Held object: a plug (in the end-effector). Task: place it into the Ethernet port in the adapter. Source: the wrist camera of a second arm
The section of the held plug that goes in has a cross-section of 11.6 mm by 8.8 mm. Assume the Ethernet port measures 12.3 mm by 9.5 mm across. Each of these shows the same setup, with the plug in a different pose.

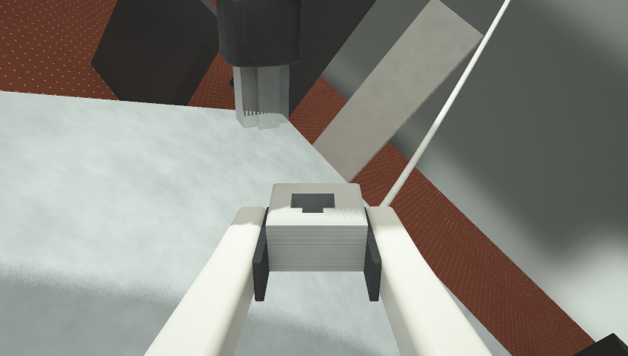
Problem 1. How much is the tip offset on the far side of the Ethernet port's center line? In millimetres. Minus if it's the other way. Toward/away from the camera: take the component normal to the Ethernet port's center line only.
2.2
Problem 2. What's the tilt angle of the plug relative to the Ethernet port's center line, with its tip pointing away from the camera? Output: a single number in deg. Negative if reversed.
0
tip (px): (262, 120)
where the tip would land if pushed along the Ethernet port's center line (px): (268, 198)
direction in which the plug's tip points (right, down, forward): [-0.05, 0.86, 0.51]
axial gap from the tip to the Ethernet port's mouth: 23.4 mm

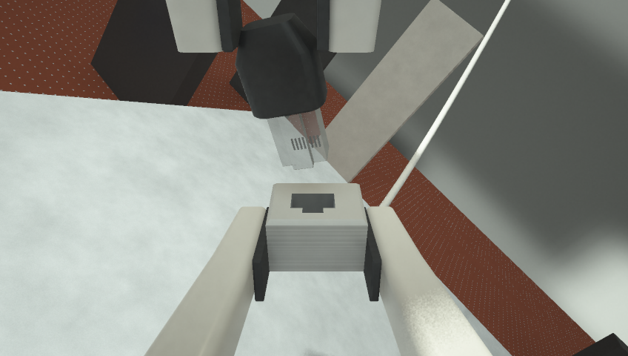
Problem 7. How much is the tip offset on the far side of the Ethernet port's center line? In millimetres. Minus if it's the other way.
-1.7
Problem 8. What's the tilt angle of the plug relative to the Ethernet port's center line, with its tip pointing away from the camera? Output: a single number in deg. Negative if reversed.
5
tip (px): (306, 156)
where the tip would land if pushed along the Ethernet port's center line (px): (306, 204)
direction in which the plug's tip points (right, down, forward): [0.22, 0.79, 0.57]
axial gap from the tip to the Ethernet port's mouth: 14.7 mm

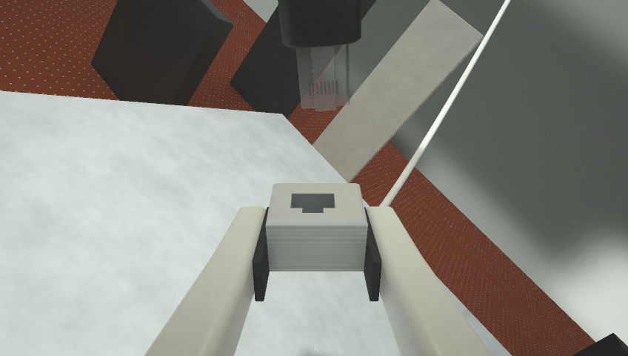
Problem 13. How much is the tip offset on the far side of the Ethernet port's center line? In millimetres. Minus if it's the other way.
2.2
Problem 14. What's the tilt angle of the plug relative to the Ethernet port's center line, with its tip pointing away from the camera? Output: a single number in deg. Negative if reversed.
5
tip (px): (324, 101)
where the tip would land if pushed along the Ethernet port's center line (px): (323, 196)
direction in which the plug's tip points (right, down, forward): [0.07, 0.82, 0.57]
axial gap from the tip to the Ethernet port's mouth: 28.1 mm

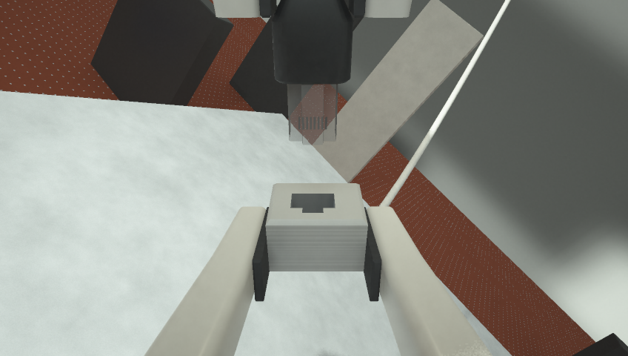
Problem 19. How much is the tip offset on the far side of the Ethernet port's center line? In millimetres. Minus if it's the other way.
0.0
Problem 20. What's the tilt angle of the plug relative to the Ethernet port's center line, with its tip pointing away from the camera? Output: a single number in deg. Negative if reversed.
0
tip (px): (312, 136)
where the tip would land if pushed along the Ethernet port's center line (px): (312, 200)
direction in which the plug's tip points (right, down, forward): [0.00, 0.86, 0.51]
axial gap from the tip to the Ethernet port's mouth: 19.7 mm

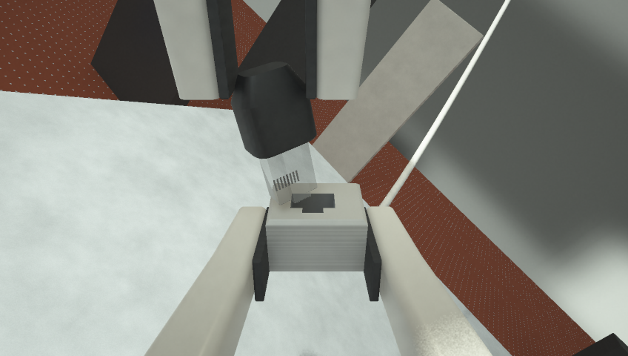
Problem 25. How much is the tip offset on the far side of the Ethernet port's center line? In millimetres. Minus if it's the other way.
-1.7
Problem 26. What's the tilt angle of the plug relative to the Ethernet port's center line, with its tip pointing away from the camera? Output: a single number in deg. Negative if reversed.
-1
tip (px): (293, 192)
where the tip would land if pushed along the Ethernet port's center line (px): (294, 204)
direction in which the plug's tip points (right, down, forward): [0.18, 0.85, 0.49]
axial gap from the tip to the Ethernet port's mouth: 4.0 mm

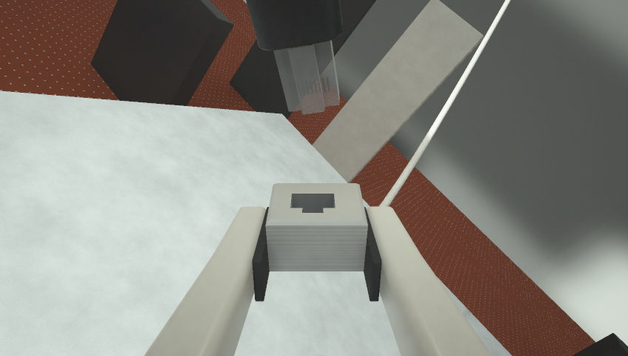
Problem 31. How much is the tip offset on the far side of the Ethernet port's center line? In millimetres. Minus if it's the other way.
-3.7
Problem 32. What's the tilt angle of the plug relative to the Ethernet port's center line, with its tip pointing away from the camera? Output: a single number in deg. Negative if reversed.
8
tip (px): (314, 101)
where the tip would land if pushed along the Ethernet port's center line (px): (314, 208)
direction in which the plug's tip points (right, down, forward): [0.18, 0.77, 0.62]
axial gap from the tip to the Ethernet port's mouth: 30.0 mm

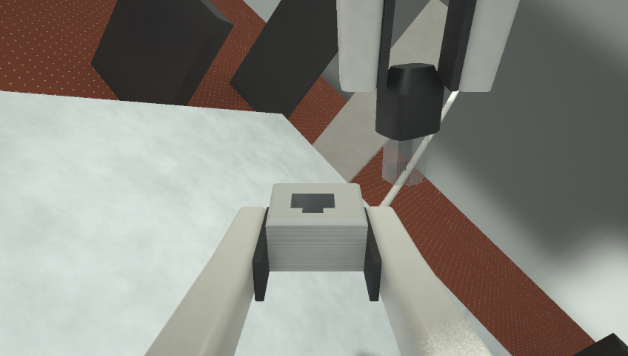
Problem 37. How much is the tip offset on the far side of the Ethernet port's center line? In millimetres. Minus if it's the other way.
15.6
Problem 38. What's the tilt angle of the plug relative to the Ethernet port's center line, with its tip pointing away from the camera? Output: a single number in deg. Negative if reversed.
-5
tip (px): (403, 178)
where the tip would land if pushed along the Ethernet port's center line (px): (403, 179)
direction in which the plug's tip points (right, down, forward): [0.04, 0.90, 0.42]
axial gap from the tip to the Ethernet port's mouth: 0.5 mm

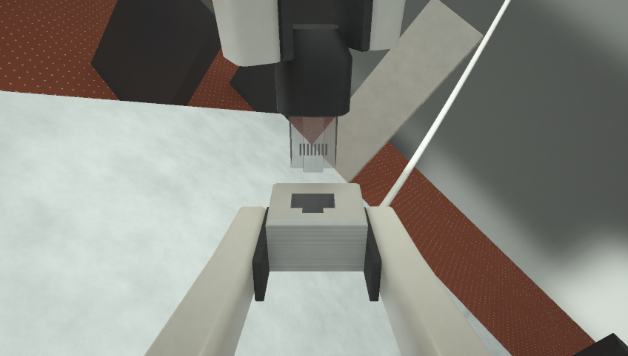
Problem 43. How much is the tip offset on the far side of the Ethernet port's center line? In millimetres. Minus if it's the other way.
-0.2
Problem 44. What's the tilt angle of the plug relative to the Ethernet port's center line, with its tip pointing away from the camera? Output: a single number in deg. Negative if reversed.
0
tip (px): (313, 162)
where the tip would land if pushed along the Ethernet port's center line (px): (313, 200)
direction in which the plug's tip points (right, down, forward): [0.00, 0.86, 0.50]
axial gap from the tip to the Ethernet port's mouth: 12.2 mm
